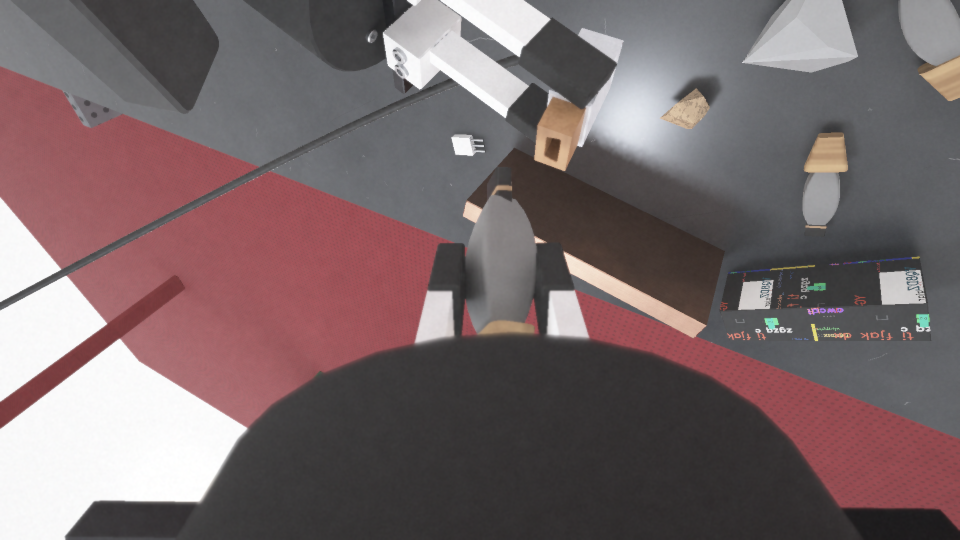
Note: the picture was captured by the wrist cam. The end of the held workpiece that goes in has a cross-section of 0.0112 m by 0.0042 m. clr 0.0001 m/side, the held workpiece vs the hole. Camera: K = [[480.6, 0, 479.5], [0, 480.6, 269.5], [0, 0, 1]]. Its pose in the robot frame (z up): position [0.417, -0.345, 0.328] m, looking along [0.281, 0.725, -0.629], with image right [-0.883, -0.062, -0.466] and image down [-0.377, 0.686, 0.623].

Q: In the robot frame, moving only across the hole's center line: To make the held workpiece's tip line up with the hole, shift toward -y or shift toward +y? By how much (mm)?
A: 2 mm +y

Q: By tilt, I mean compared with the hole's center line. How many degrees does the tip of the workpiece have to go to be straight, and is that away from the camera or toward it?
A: 12°, toward the camera

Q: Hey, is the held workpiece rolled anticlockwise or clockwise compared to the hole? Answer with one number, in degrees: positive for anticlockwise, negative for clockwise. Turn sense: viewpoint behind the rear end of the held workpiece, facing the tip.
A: -20

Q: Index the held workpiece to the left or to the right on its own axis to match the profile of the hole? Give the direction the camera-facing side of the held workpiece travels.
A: left

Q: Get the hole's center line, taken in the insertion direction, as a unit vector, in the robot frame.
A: [0.03, -0.38, -0.92]

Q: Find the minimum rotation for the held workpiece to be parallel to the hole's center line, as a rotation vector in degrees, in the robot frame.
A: [-4, 24, -10]

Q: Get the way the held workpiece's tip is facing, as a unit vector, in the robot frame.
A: [0.46, -0.28, -0.84]
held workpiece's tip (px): (498, 177)
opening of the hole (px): (551, 149)
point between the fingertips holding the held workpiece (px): (499, 267)
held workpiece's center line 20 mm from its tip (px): (498, 234)
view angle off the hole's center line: 56 degrees
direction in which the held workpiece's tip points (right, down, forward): [0.01, -0.89, 0.45]
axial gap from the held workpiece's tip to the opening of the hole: 17 mm
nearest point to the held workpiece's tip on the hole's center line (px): (530, 192)
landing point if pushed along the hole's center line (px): (521, 134)
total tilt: 26 degrees
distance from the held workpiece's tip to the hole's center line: 11 mm
